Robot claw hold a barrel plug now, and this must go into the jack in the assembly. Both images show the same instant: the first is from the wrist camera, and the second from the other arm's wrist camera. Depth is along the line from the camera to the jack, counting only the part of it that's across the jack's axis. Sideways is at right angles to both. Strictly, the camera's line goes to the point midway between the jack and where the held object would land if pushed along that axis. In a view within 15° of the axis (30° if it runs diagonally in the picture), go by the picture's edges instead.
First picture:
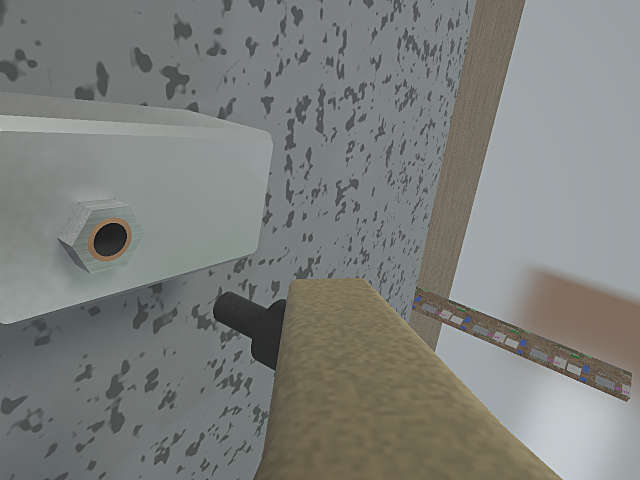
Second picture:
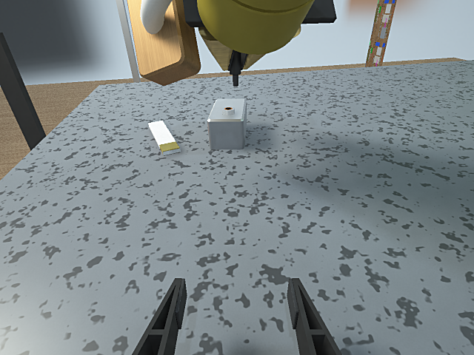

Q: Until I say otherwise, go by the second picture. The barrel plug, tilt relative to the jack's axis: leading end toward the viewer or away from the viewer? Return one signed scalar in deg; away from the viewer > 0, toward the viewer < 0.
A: -3

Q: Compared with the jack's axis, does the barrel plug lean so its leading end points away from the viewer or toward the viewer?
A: toward

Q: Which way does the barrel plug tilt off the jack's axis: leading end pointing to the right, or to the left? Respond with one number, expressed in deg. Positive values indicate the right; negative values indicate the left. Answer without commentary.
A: -1

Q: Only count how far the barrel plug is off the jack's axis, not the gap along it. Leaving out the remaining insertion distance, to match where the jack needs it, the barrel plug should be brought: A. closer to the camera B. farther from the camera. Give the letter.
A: A

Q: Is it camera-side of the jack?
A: No.
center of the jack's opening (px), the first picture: (110, 239)
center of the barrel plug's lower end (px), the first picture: (220, 304)
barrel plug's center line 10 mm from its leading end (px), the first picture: (267, 327)
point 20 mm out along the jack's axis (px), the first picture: (189, 282)
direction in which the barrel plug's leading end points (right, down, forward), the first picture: [-0.85, -0.31, 0.42]
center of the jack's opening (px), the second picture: (228, 108)
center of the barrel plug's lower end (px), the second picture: (235, 86)
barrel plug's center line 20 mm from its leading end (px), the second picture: (235, 63)
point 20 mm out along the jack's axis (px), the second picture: (227, 87)
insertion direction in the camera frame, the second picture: [0.03, 0.84, 0.53]
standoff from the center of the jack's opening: 19 mm
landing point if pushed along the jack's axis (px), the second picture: (236, 105)
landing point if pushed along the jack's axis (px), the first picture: (151, 266)
